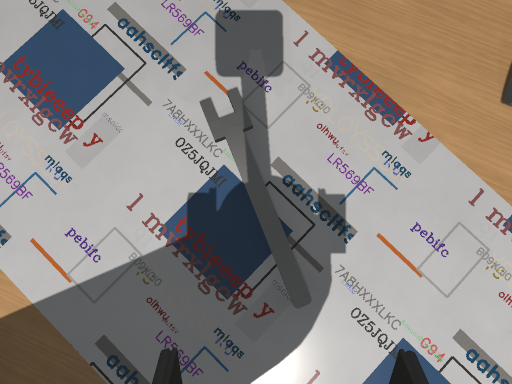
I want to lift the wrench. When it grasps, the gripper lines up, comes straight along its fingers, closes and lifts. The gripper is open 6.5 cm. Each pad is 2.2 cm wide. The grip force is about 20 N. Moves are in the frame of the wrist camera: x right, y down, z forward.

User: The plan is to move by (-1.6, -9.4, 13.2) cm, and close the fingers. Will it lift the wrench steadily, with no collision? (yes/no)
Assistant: no

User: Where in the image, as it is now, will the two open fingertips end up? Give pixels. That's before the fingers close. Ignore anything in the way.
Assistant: (199, 136) and (293, 137)

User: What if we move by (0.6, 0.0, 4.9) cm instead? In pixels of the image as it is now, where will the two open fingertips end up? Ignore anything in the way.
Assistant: (217, 314) and (361, 315)

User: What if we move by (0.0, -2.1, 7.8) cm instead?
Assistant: (212, 255) and (334, 257)

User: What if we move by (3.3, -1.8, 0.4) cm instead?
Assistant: (288, 307) and (491, 309)

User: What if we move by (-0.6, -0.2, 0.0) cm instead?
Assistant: (162, 364) and (373, 366)

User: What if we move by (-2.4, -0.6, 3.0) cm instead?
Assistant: (137, 315) and (301, 316)

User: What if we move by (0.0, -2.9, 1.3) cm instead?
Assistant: (188, 266) and (377, 268)
